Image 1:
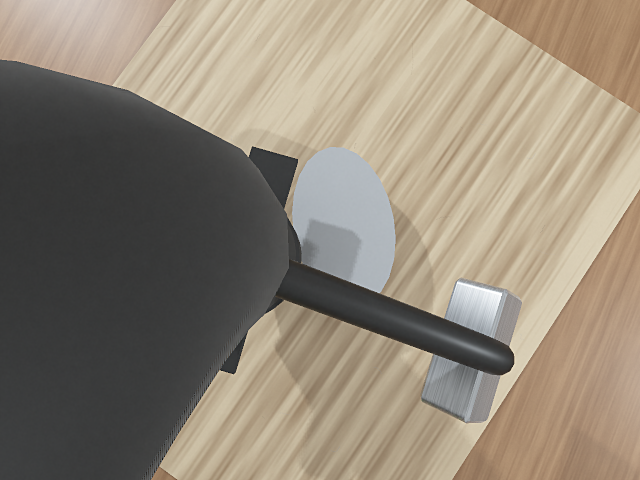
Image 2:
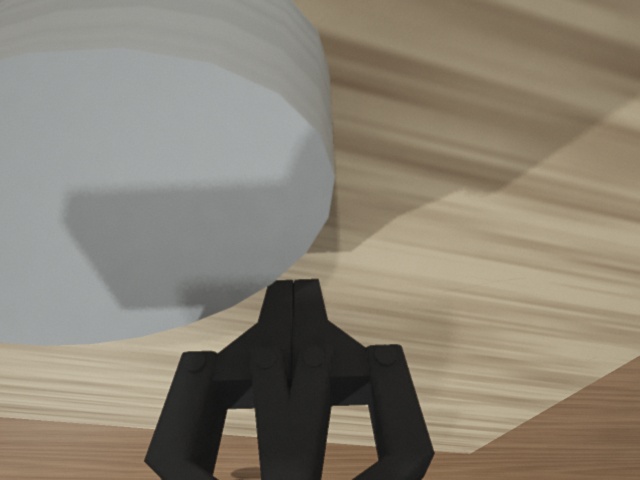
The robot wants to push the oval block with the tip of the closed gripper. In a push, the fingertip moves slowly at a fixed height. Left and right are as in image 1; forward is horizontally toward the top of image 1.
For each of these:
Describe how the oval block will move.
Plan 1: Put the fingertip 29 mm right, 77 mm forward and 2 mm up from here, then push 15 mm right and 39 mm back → It slides along with almost no turn.
